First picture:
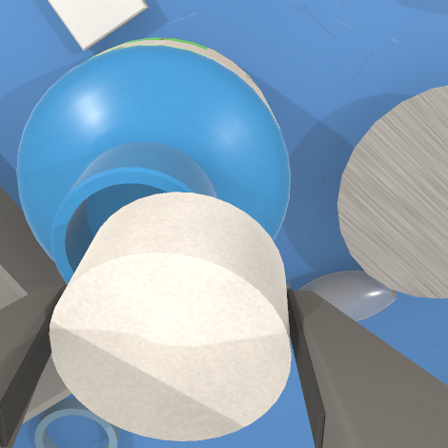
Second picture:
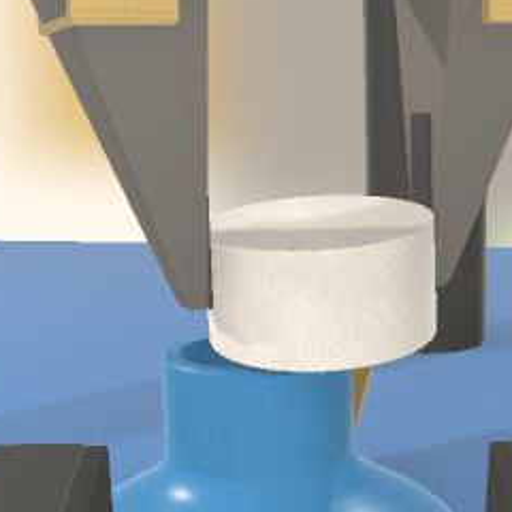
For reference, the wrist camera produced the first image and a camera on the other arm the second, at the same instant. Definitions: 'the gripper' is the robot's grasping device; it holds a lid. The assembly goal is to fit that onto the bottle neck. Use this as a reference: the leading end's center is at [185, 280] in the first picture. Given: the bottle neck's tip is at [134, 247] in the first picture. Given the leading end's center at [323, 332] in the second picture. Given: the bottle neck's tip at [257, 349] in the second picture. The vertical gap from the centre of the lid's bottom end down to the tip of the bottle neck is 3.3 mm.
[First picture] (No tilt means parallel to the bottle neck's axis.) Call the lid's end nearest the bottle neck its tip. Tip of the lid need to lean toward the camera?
No

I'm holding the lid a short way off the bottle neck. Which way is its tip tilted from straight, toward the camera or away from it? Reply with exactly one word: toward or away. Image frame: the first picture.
toward

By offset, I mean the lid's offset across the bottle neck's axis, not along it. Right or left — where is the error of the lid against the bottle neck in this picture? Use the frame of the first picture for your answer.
Right

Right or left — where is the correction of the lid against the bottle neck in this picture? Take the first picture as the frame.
Left

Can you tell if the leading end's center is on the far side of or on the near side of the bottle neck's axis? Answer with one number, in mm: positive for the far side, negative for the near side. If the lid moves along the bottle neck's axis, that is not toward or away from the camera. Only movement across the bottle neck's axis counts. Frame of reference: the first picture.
3.5

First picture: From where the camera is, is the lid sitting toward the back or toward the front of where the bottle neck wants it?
back

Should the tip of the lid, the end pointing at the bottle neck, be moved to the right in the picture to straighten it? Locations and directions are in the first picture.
No

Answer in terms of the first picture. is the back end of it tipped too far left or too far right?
left
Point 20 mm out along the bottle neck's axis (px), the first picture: [116, 302]
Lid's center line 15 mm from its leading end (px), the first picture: [174, 330]
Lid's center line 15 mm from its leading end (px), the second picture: [318, 254]
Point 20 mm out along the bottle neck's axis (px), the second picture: [253, 243]
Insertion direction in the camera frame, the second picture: [0.03, 0.98, 0.20]
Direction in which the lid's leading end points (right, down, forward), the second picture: [0.06, 0.95, 0.31]
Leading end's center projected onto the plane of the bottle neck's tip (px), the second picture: [323, 349]
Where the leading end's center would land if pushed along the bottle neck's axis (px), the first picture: [186, 272]

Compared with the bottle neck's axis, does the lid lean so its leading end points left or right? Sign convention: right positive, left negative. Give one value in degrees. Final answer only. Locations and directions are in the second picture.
2

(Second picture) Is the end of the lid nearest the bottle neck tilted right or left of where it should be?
right
